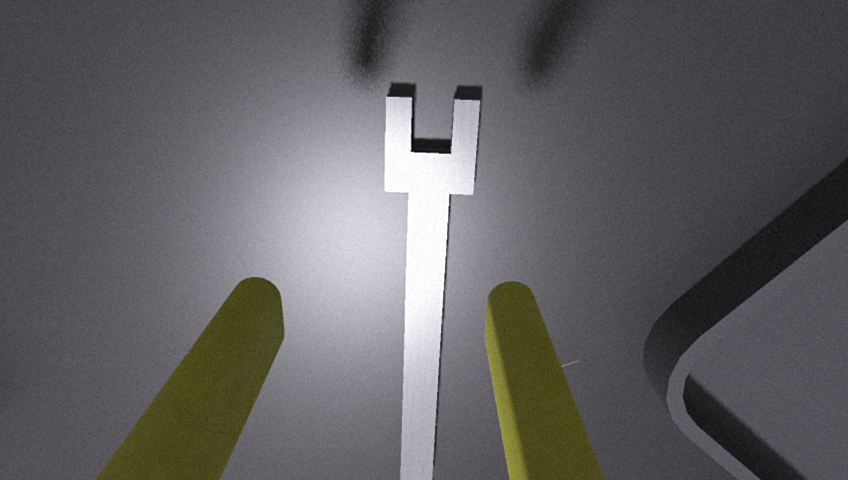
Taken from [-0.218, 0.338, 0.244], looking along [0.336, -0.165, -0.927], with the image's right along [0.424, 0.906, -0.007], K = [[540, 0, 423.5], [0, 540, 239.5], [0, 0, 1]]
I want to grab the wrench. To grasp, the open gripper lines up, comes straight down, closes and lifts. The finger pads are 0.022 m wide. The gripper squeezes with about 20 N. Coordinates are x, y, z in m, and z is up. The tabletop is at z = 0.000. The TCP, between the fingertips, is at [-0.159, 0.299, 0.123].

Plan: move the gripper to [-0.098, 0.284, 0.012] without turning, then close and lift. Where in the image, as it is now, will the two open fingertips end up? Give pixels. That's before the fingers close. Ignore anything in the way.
[378, 311] and [484, 312]

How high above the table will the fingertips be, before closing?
0.012 m

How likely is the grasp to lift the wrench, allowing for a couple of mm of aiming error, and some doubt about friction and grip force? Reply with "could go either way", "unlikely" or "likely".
could go either way

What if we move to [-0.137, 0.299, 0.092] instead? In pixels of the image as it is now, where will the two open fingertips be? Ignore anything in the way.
[343, 321] and [502, 324]

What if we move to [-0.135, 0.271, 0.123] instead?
[243, 418] and [429, 421]

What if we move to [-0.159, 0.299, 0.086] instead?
[312, 256] and [474, 259]

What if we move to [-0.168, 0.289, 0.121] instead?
[235, 296] and [437, 299]

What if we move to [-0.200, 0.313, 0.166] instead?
[158, 212] and [498, 218]

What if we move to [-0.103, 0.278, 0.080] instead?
[341, 397] and [480, 399]

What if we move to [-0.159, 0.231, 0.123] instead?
[74, 403] and [262, 407]

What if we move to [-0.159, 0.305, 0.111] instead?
[313, 285] and [501, 288]
